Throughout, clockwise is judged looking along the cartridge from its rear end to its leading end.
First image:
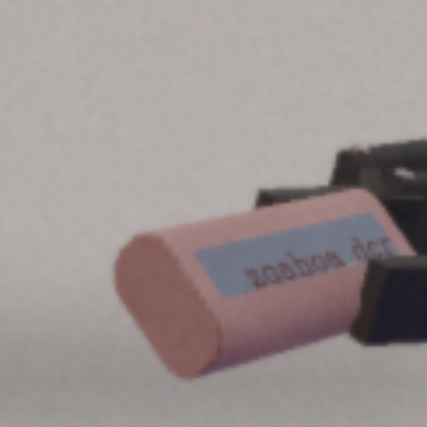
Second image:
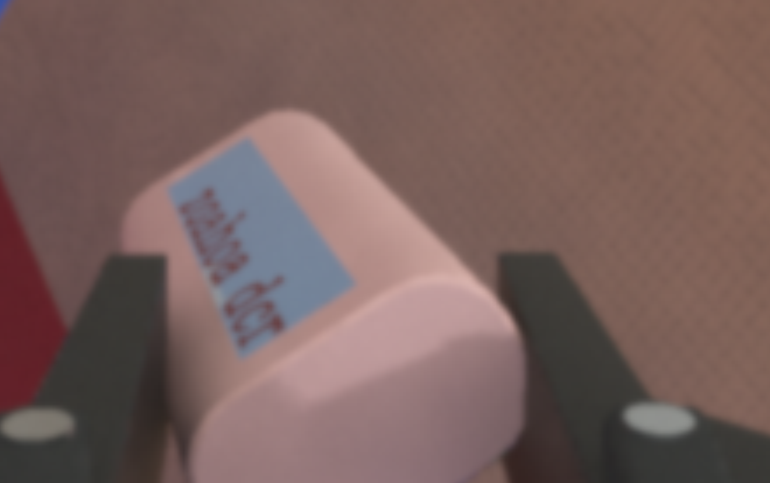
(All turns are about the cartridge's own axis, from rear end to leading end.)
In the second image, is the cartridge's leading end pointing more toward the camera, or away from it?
Away
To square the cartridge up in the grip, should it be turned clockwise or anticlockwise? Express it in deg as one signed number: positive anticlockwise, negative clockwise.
-31
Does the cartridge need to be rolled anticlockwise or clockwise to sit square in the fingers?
Clockwise
